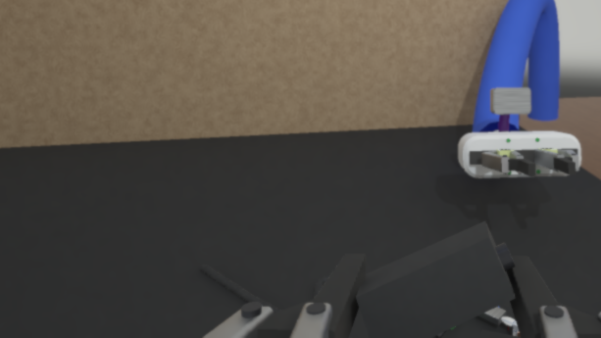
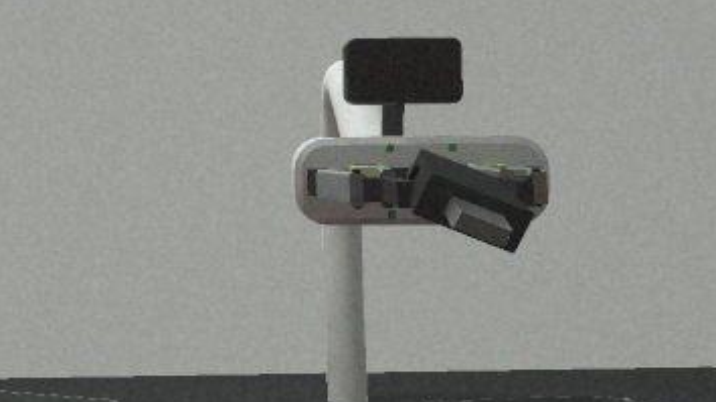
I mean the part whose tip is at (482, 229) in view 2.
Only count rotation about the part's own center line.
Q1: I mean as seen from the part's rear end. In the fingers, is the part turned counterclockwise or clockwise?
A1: counterclockwise

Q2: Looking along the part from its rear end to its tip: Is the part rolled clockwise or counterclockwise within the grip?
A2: counterclockwise

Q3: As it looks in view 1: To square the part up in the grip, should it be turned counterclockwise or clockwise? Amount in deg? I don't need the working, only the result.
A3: 23.3° clockwise

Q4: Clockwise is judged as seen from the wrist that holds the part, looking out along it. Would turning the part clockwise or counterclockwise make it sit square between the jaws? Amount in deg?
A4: 23.3° clockwise
